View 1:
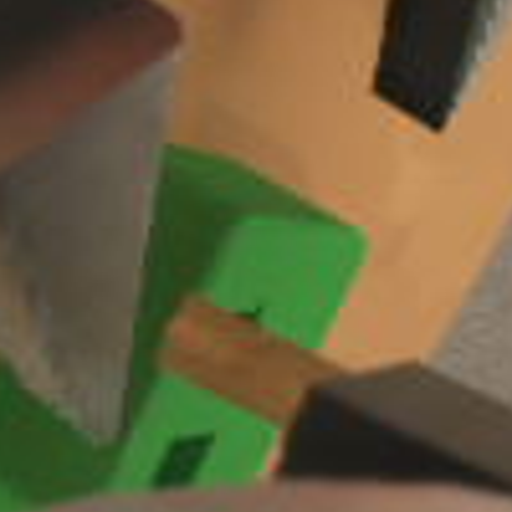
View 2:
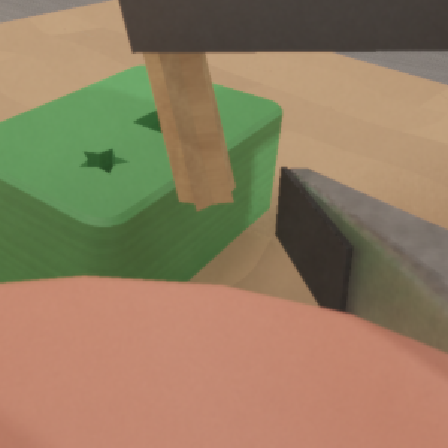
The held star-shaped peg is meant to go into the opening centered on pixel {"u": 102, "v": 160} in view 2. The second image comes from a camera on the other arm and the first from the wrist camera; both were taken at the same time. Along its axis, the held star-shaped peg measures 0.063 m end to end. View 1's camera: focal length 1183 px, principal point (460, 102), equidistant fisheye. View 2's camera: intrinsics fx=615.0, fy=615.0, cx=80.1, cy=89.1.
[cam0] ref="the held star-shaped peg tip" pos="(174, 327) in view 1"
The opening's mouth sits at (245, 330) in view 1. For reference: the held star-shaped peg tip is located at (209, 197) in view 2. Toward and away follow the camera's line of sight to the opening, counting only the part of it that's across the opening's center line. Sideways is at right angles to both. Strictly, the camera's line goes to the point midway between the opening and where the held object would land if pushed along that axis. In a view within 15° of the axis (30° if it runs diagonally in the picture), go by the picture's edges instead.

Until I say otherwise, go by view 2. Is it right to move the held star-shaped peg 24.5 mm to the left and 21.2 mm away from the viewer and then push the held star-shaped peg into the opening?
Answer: Not yet. Tilt the held star-shaped peg's back end 16° to the right and 10° toward the viewer, pivoting on its tip. Roll it 27° clockwise, as seen from its back end. Then make that move, and push it straight in.
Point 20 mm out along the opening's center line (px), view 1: (334, 387)
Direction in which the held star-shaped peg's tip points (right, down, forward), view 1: [-0.90, -0.43, 0.04]
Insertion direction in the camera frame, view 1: [-0.84, -0.41, 0.36]
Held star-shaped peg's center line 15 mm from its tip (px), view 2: (193, 130)
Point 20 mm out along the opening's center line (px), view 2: (103, 85)
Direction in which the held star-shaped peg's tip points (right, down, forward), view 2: [0.26, 0.95, 0.17]
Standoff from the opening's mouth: 4.6 mm
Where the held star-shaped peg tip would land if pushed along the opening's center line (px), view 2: (207, 216)
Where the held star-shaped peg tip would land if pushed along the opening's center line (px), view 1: (152, 312)
